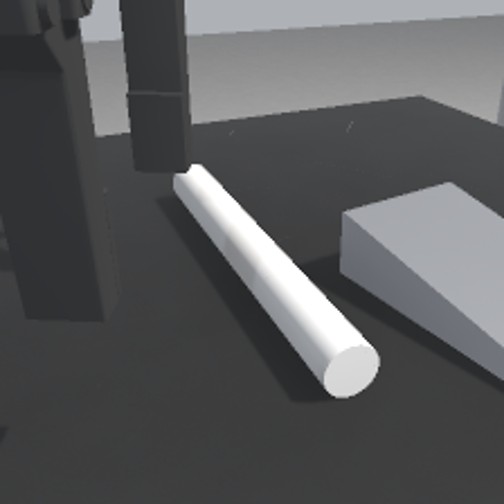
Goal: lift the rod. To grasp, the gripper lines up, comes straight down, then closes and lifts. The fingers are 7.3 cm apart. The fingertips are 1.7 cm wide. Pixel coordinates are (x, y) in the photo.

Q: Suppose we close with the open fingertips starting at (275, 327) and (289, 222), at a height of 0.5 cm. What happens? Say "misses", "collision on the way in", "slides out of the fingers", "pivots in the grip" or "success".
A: collision on the way in
